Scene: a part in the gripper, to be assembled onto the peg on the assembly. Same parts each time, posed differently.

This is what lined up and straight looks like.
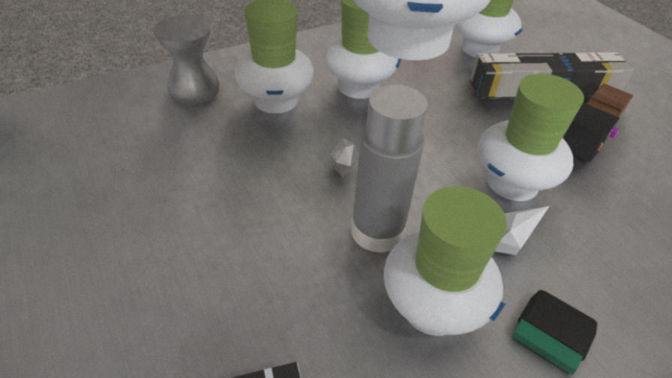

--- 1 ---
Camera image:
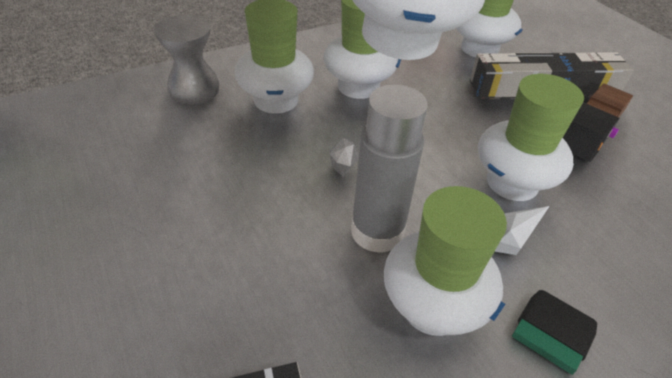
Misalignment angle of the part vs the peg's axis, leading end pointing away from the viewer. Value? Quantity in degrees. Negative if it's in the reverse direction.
+4
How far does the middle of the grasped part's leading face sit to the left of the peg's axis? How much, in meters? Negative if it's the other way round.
+0.0035
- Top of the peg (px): (398, 101)
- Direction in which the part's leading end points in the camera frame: [-0.12, 0.63, 0.77]
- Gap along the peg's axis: 0.0240 m

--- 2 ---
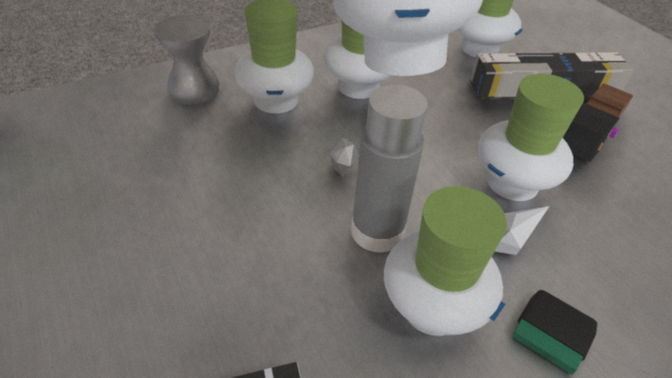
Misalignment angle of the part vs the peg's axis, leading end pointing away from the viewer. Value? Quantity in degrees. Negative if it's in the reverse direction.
-10
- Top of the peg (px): (398, 101)
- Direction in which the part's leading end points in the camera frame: [0.05, 0.82, 0.57]
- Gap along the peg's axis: 0.0216 m
